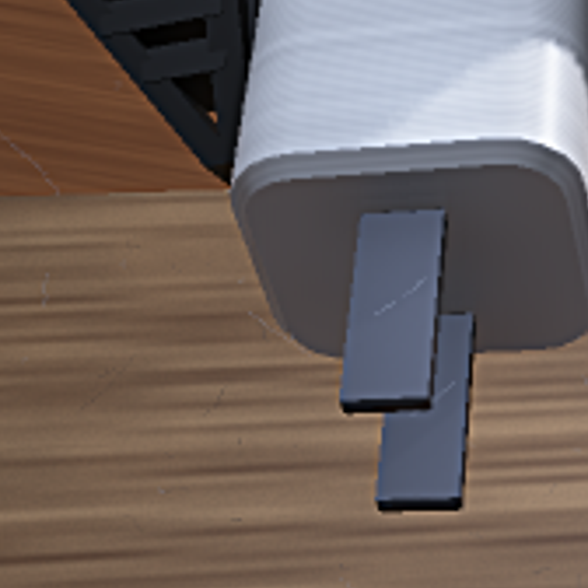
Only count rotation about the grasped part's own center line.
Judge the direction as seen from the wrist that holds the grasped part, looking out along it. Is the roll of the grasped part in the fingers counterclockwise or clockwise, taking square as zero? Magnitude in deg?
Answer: Counterclockwise, 6°
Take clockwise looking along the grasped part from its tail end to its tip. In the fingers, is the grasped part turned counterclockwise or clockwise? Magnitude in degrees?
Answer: Counterclockwise, 6°
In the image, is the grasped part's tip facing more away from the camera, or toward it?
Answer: Toward
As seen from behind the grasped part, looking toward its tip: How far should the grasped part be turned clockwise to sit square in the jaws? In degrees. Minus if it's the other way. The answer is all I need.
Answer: 6
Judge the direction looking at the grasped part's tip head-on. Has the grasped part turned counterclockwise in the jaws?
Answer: No
